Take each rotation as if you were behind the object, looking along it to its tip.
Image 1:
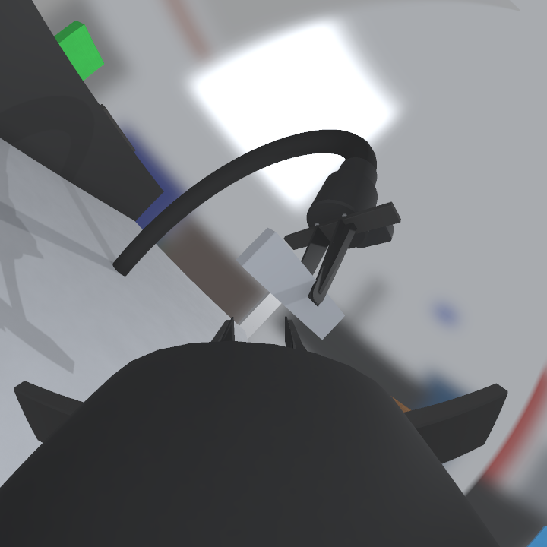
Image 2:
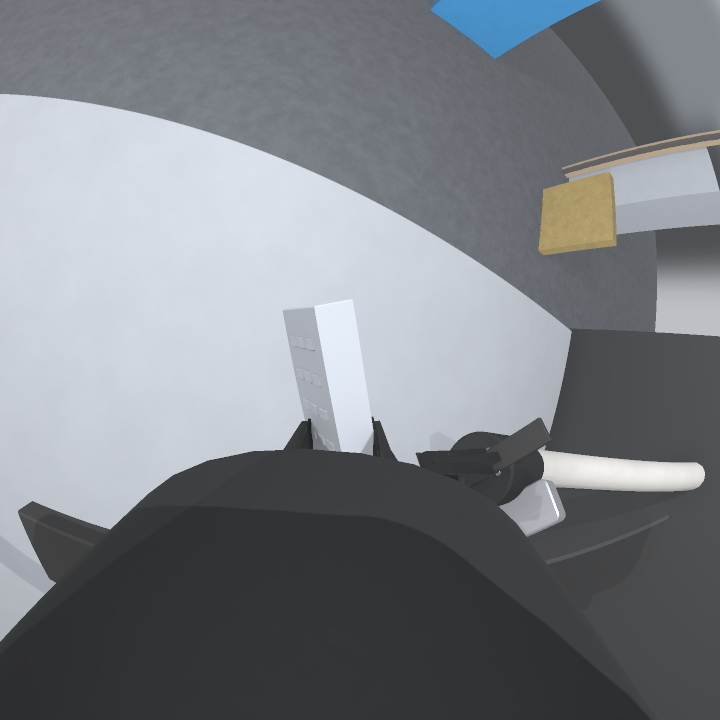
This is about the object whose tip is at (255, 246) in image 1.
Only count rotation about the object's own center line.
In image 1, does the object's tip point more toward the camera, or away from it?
toward
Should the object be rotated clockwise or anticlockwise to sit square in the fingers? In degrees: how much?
clockwise, 30°
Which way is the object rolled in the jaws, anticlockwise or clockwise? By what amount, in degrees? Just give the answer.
anticlockwise, 30°
